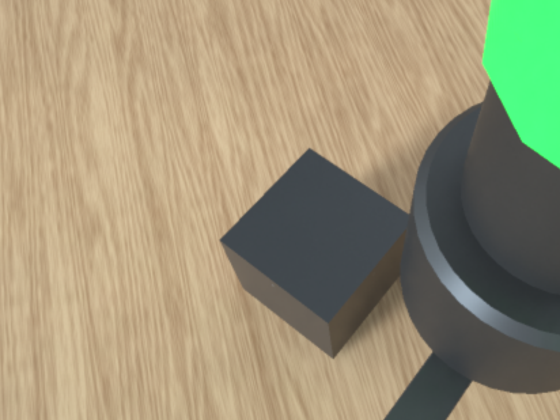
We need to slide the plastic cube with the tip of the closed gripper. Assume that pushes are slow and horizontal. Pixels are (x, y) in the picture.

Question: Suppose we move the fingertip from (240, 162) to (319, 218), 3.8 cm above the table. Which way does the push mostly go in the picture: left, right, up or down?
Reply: right

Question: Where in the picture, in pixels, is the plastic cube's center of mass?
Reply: (321, 256)

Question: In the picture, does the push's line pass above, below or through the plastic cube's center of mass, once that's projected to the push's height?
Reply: Above it

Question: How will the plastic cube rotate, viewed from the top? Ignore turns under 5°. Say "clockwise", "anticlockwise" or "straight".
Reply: clockwise
